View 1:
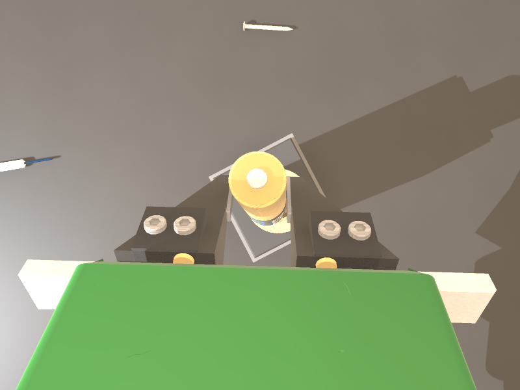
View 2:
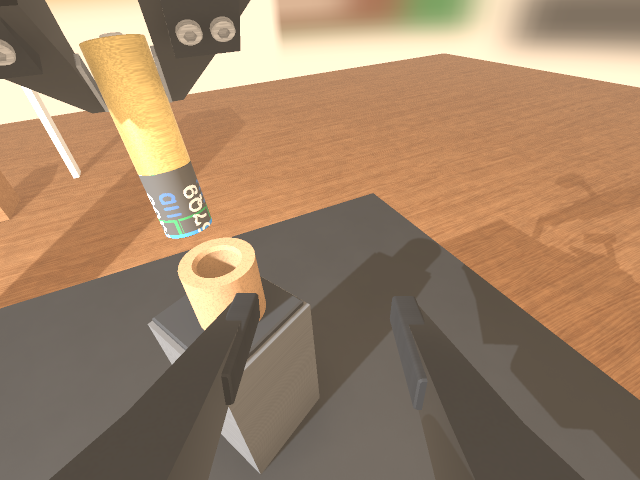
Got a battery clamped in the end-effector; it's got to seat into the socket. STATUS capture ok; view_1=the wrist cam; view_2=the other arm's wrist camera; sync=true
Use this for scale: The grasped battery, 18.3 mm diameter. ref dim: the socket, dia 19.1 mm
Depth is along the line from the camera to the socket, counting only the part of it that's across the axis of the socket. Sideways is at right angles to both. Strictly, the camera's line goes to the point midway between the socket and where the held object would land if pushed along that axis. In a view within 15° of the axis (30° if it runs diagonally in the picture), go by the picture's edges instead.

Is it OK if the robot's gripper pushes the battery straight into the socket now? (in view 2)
No. Swing the battery's tail end 2° right and 10° closer to the camera, pivoting on its tip. Shift the battery 6.1 mm right and 2.2 mm farther from the camera. Then slide it straight in.
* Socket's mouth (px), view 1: (277, 200)
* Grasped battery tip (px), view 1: (266, 206)
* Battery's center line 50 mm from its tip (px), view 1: (260, 187)
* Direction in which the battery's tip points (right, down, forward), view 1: [0.06, 0.16, 0.98]
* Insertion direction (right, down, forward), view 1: [0.02, 0.00, 1.00]
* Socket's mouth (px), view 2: (217, 260)
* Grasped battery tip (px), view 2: (189, 227)
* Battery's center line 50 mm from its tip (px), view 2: (134, 92)
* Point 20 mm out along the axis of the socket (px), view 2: (205, 224)
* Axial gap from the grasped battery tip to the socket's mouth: 22.2 mm
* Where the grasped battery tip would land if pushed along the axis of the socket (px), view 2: (204, 268)
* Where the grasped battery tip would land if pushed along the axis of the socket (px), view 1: (266, 205)
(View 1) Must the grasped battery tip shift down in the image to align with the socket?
No
